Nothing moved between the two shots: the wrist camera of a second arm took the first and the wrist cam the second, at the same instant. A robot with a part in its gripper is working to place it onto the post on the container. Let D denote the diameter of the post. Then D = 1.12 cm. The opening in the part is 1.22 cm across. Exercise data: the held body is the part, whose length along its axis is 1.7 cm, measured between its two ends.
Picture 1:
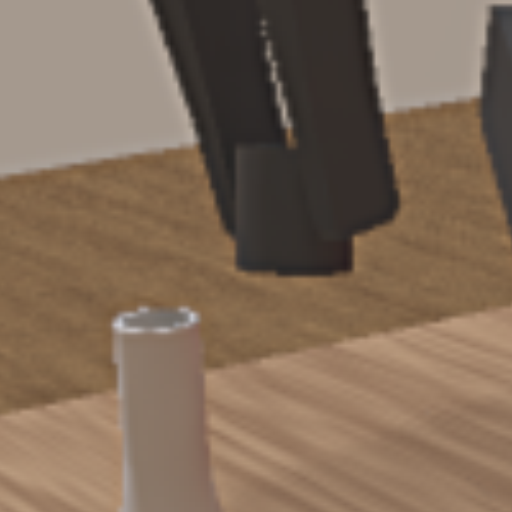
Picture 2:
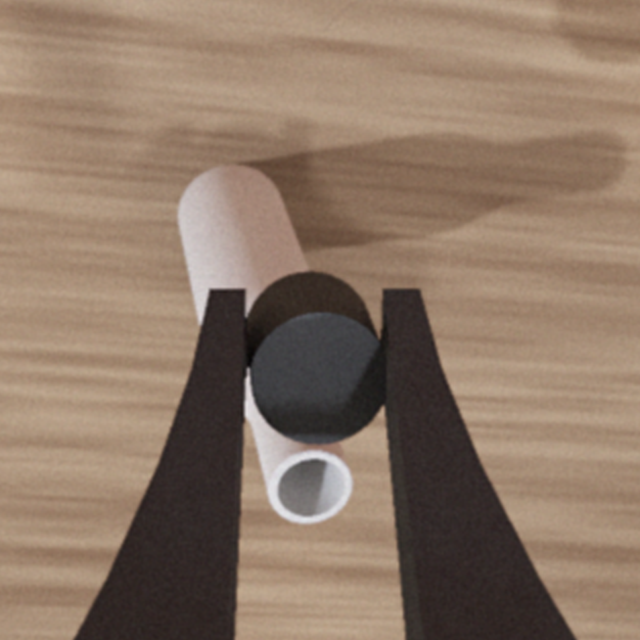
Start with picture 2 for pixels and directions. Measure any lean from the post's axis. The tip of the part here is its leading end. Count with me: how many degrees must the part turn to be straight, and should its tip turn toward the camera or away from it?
10 degrees, toward the camera.
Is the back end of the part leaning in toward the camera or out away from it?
toward
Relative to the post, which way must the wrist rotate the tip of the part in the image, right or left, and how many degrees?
Left, 2 degrees
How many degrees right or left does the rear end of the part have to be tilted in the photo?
2° right.
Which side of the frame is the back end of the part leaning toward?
Left
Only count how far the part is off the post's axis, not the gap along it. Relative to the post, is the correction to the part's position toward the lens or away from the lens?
Away from the lens
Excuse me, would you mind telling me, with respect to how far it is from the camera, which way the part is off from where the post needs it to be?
Too near the camera
